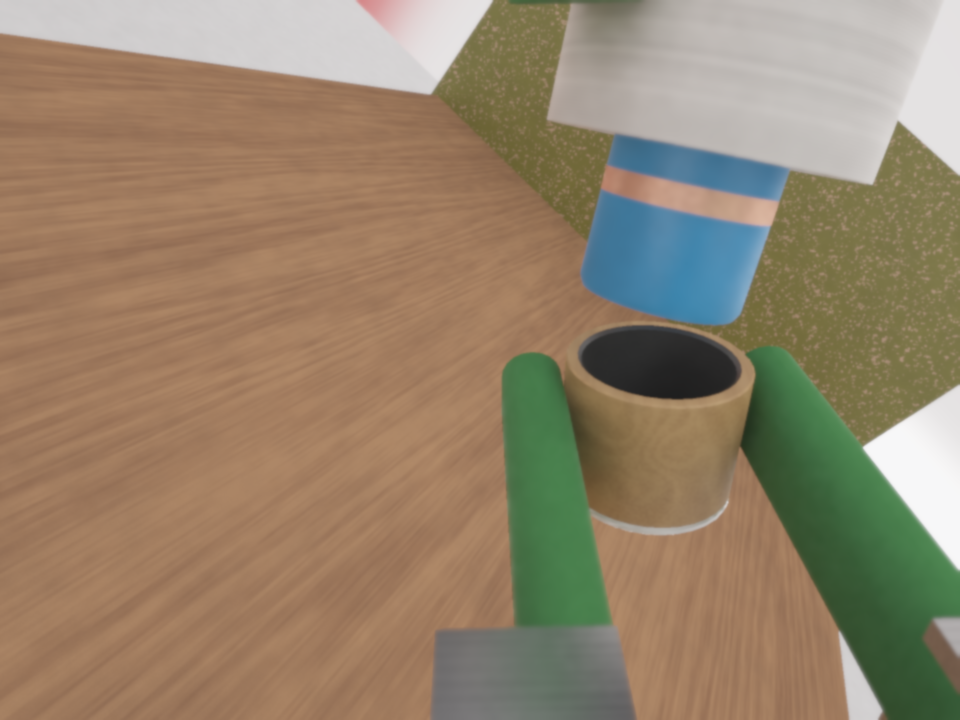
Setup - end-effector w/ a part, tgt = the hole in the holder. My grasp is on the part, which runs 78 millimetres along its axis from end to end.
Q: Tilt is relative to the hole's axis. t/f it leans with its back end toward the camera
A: false
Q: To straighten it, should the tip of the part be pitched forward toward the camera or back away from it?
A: The tip should be pitched back away from the camera.
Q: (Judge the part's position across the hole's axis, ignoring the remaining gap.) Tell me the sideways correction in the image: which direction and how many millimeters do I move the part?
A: Right, 1.8 mm
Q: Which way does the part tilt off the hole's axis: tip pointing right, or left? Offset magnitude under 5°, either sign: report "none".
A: left
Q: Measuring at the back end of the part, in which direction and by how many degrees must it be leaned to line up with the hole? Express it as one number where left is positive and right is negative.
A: +9°
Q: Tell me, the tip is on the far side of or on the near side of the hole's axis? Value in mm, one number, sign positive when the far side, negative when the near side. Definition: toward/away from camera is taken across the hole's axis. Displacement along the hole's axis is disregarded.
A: -2.4
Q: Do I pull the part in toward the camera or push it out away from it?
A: Push it out away from the camera, 2.4 mm.
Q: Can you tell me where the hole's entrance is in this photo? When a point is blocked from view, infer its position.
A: (657, 358)
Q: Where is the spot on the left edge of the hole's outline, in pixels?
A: (582, 349)
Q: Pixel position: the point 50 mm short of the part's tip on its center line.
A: (737, 24)
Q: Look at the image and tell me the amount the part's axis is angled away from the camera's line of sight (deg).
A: 78°
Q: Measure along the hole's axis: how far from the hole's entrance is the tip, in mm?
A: 14.6 mm
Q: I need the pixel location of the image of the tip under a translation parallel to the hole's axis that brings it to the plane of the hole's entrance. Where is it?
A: (648, 362)
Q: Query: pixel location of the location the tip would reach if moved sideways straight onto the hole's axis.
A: (666, 294)
